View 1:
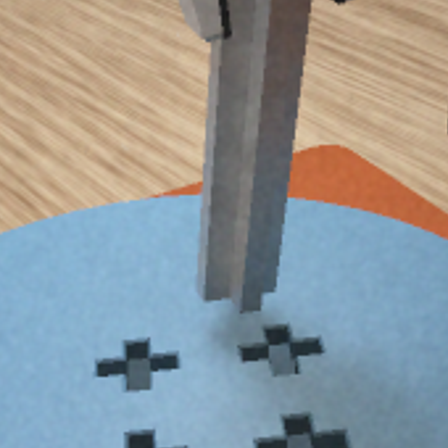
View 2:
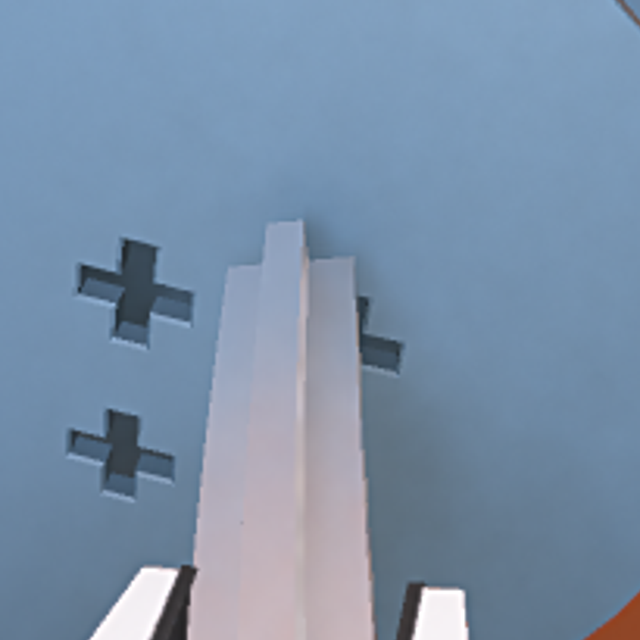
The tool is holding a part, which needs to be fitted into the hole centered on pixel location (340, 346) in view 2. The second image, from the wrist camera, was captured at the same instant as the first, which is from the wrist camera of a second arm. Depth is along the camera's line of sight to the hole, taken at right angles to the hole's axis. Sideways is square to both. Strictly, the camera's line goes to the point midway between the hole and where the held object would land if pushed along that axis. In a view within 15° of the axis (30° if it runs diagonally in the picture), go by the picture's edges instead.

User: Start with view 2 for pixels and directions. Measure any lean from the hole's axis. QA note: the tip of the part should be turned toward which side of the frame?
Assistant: Right
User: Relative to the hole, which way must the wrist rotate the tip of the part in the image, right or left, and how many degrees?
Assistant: Right, 8 degrees
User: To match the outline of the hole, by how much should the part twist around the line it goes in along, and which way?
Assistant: Clockwise, 16°.
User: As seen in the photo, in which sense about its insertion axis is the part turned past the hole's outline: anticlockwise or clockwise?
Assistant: anticlockwise
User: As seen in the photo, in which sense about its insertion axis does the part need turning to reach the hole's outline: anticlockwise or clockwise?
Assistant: clockwise
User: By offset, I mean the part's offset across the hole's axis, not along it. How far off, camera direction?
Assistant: 17.6 mm too close to the camera.
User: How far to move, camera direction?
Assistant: 17.6 mm away from the camera.
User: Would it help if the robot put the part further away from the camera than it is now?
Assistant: Yes
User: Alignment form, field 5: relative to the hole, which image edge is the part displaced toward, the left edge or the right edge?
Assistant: Left edge
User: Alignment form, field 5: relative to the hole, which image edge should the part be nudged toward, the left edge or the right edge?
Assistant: Right edge
